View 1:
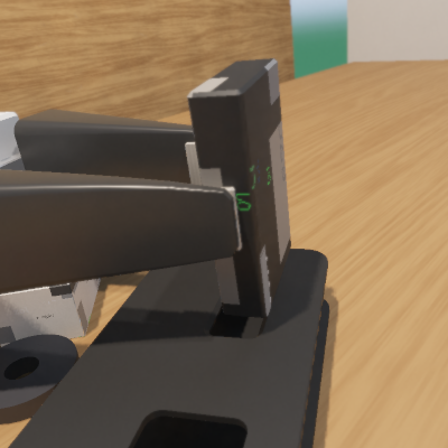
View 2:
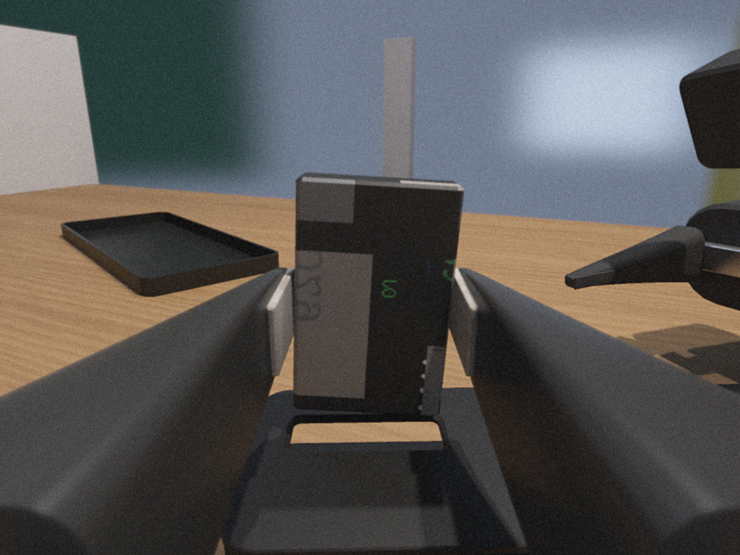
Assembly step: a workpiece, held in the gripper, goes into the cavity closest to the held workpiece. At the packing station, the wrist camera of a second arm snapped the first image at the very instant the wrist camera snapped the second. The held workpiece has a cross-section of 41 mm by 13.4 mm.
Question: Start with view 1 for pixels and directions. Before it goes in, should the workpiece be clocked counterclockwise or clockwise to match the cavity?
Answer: counterclockwise

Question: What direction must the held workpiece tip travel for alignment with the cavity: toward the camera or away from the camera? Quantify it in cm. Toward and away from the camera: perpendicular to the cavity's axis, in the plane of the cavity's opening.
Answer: away, 0.14 cm

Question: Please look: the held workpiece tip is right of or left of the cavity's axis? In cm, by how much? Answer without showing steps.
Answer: right, 0.48 cm

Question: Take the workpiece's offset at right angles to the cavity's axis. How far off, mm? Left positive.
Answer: -4.8 mm

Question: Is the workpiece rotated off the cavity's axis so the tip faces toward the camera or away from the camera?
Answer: away

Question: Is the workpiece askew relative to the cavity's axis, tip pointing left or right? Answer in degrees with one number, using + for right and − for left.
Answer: 1
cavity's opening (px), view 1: [247, 294]
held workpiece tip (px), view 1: [260, 277]
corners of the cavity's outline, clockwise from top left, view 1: [241, 261], [280, 262], [256, 336], [206, 332]
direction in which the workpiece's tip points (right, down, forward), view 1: [0.11, 0.88, 0.47]
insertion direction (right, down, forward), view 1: [0.10, 0.90, 0.42]
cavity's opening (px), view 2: [366, 431]
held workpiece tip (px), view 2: [366, 401]
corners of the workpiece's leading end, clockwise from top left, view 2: [301, 387], [431, 394], [436, 416], [295, 408]
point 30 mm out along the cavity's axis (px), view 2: [366, 333]
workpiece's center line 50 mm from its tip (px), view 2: [377, 231]
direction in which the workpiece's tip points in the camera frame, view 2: [-0.06, 0.95, 0.29]
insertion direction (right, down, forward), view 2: [0.00, 0.96, 0.30]
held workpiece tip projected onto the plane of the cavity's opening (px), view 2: [366, 421]
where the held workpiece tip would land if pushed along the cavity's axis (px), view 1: [262, 294]

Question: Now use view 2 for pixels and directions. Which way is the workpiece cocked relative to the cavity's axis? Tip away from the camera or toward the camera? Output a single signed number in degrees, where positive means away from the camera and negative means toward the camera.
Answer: 0
